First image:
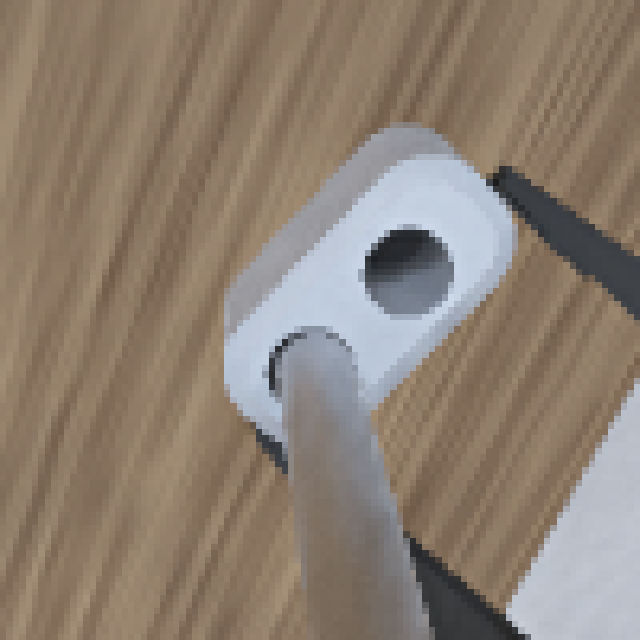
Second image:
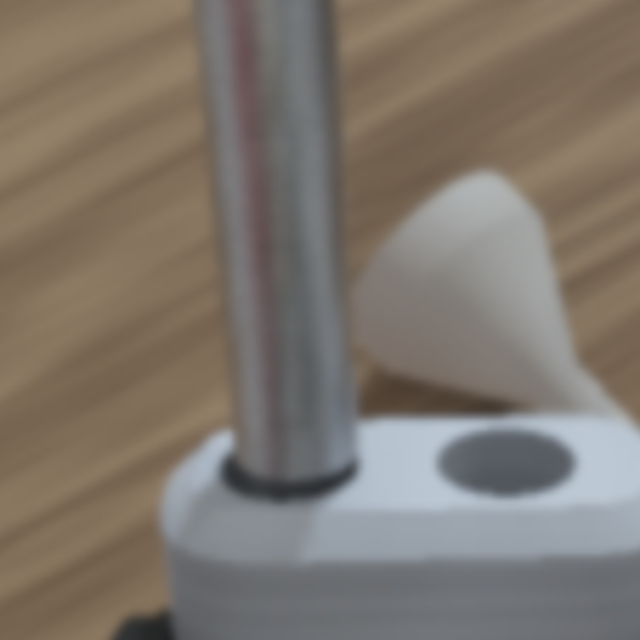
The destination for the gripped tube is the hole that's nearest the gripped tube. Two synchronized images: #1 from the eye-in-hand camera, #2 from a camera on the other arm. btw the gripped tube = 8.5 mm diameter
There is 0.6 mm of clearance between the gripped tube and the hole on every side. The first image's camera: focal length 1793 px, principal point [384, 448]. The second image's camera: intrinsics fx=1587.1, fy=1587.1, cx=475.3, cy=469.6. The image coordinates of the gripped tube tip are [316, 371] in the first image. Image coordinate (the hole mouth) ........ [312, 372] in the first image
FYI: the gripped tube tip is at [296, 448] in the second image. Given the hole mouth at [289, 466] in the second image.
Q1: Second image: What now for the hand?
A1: Shift the gripped tube 0.0006 m left. Then slide it straight in.
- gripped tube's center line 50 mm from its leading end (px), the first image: [349, 535]
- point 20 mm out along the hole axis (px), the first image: [322, 425]
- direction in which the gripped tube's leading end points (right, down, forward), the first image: [-0.09, -0.30, 0.95]
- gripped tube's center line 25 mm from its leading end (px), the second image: [271, 88]
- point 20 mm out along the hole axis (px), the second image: [270, 188]
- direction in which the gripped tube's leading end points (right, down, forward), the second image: [0.00, 0.87, 0.50]
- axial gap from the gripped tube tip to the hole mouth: 0.0014 m
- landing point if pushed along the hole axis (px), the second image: [298, 465]
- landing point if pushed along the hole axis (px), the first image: [315, 368]
